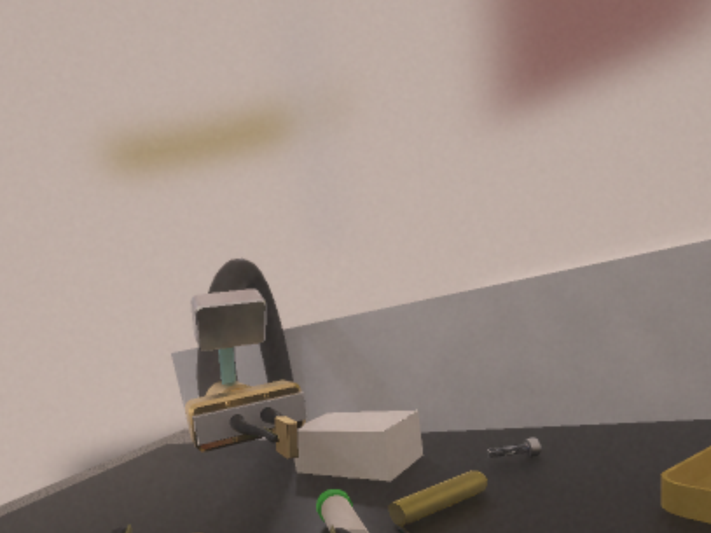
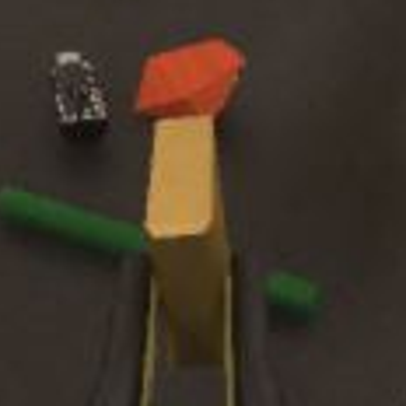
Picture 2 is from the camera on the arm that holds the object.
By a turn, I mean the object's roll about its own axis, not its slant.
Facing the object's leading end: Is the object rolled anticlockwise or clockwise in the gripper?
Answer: Clockwise
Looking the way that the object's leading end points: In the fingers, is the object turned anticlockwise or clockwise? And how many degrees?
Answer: Anticlockwise, 7°
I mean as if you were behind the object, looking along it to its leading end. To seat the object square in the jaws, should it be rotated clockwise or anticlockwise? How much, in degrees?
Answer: Clockwise, 7°
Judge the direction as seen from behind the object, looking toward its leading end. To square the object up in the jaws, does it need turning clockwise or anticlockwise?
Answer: Clockwise
